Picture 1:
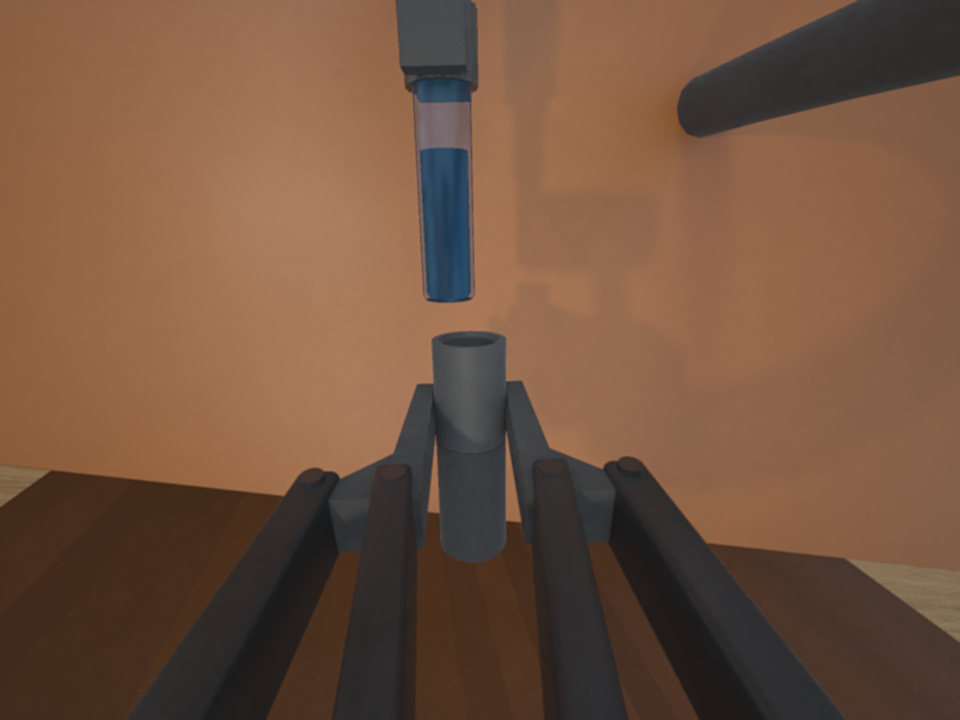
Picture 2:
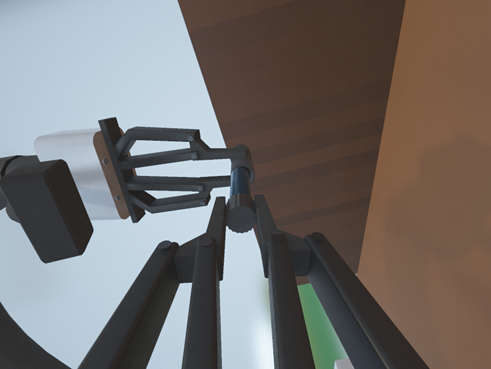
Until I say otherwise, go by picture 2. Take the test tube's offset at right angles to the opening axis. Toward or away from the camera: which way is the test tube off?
Toward the camera

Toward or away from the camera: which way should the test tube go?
Away from the camera

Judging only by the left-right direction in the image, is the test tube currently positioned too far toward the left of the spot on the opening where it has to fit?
Yes
